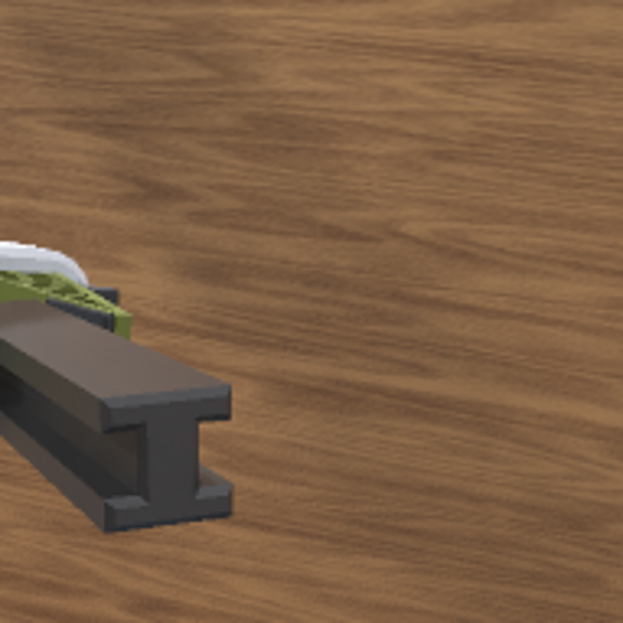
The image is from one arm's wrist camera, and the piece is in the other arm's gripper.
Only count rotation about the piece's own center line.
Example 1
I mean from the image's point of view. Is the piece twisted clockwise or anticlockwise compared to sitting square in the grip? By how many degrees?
8° anticlockwise

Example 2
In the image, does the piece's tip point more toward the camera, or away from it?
toward

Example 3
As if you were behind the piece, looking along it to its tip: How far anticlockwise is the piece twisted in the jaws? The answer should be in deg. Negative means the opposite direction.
-8

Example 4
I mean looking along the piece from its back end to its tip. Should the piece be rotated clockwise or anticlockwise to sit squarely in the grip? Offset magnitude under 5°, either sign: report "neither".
anticlockwise

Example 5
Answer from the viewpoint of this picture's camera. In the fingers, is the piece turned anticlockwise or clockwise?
anticlockwise
